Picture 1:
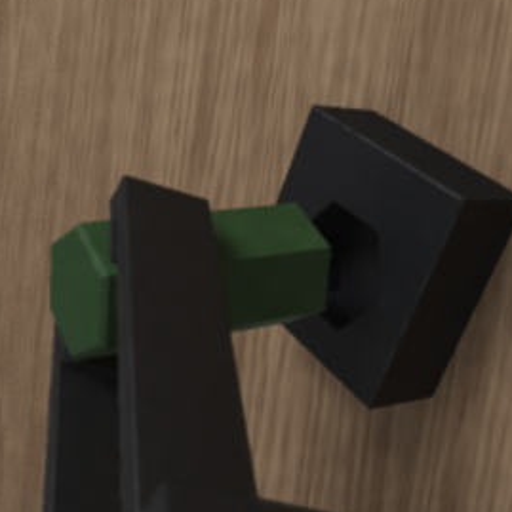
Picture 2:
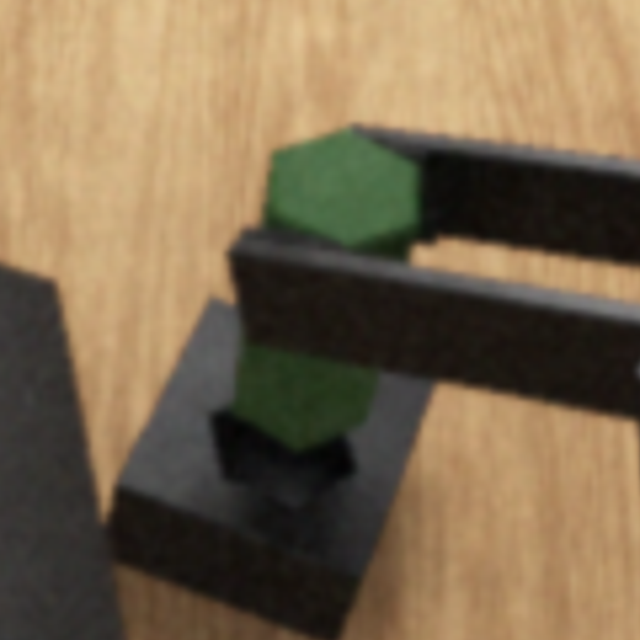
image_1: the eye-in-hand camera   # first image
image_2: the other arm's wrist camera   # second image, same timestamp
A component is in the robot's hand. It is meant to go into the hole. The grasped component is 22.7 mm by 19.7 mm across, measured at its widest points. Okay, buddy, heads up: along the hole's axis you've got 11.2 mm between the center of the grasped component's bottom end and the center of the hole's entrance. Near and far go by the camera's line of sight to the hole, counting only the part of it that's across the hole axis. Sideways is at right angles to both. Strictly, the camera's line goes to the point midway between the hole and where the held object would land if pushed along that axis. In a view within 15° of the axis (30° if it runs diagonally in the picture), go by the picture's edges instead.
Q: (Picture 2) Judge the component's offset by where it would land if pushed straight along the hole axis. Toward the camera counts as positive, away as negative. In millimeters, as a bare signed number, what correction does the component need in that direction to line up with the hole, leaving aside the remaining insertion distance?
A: 1.0

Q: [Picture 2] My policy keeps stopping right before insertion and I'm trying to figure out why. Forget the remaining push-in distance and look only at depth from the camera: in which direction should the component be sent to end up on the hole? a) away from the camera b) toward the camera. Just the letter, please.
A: b

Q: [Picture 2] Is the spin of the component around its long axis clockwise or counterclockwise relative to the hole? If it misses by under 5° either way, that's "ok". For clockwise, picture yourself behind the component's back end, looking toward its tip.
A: clockwise

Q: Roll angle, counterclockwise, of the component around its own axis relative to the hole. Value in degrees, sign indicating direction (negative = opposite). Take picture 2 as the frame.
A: -13

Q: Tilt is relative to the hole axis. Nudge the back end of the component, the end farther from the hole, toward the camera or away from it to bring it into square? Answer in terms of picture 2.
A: Away from it

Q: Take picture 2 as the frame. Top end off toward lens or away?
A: toward
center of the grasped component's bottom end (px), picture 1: (294, 263)
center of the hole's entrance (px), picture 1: (335, 265)
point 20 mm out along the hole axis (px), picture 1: (255, 269)
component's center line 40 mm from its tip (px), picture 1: (99, 289)
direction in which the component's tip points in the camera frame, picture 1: [0.87, -0.04, 0.50]
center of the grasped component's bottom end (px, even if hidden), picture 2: (299, 390)
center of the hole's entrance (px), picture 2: (283, 443)
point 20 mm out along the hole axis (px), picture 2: (308, 354)
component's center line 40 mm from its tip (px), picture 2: (340, 208)
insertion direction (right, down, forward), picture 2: [-0.03, 0.71, 0.70]
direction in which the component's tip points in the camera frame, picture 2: [0.03, 0.66, 0.75]
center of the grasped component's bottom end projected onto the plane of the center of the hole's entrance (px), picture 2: (285, 438)
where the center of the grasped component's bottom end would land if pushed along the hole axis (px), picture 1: (337, 261)

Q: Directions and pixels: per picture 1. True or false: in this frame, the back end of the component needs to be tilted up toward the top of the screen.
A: True

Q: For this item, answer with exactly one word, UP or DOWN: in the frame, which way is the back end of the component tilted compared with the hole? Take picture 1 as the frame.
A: DOWN
